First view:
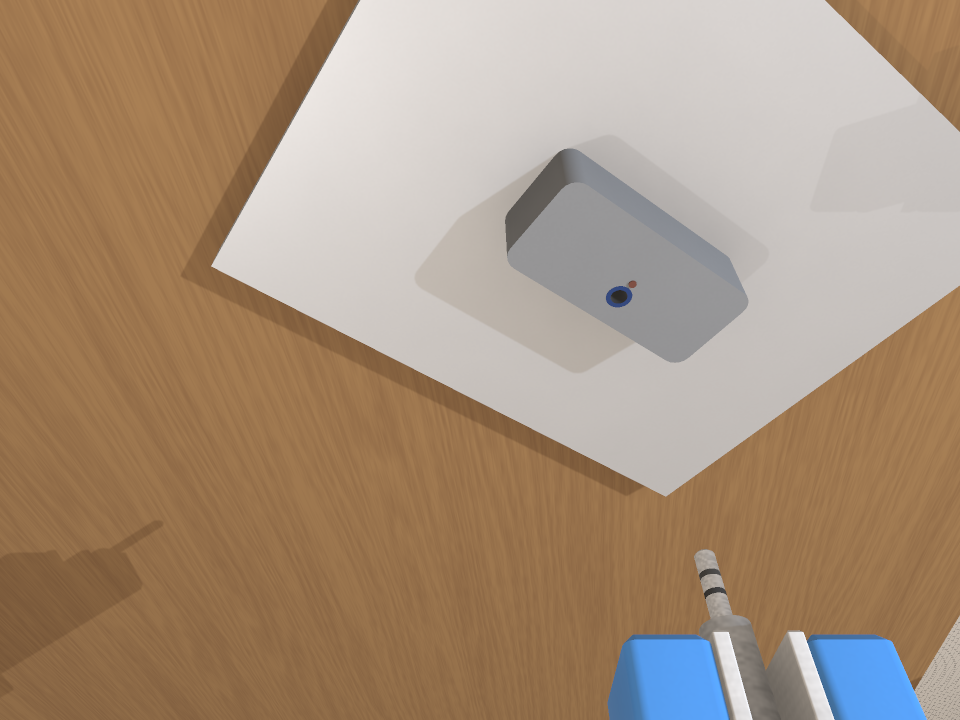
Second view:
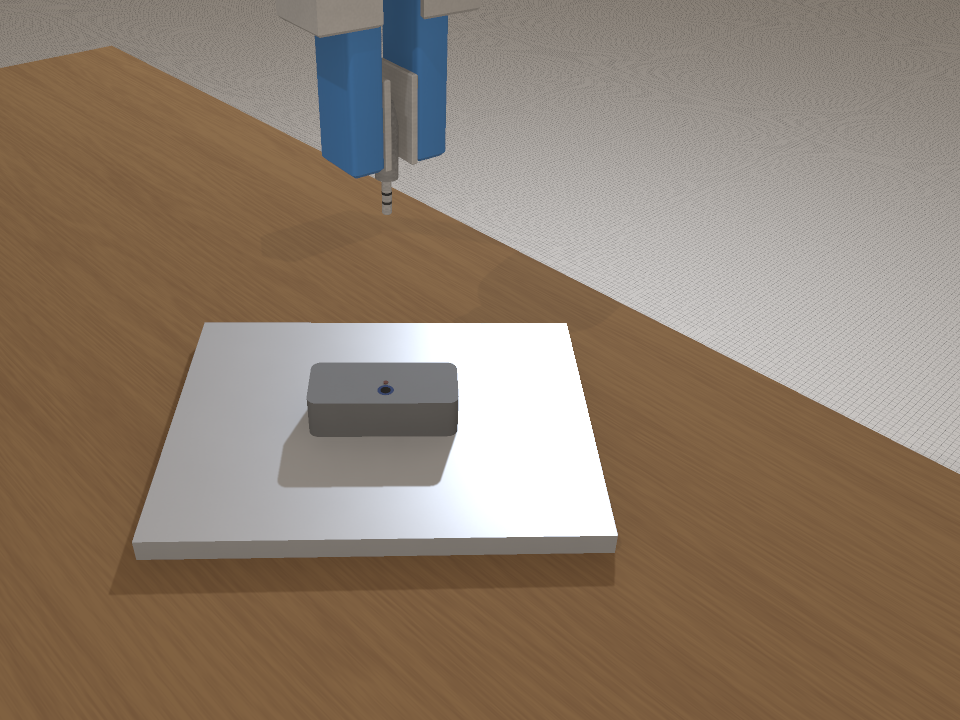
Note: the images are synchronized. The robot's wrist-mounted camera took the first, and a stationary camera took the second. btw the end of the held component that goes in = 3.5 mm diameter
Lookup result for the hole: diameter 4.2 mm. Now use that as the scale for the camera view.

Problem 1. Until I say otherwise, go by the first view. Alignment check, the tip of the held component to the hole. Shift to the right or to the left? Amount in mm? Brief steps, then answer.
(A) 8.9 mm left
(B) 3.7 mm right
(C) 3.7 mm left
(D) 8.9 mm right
Tip at [703, 553], hole at [619, 296]
Gap along the axis ≈ 77.0 mm
Pushed straight in, it lands at [633, 291]
Its miss has a component of 15.1 px to the right
Scale that way ≈ 4.06 px/mm
Offset = 15.1 / 4.06 = 3.7 mm
Answer: C

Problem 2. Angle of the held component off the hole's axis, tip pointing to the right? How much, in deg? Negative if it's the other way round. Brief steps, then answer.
Tip at [703, 553]
10 mm back along its center line: [718, 605]
If it were straight, that would be at [717, 605]
The difference has a component of 0.7 px to the right
At about 6.32 px/mm, that's 0.7 / 6.32 = 0.1 mm
Its rear end leans asin(0.1 / 10) = 1° that way, so its tip points to the left
Answer: -1
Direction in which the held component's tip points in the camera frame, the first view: [-0.01, -0.66, 0.75]
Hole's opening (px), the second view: [385, 390]
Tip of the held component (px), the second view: [386, 213]
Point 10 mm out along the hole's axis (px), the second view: [385, 370]
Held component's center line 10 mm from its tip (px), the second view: [386, 187]
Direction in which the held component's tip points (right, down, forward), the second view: [-0.05, 0.82, 0.58]
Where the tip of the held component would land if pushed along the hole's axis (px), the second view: [390, 385]

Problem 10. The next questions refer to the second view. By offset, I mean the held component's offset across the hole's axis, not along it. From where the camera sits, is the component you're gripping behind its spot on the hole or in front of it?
Behind

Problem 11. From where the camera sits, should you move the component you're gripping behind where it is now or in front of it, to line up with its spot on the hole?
In front
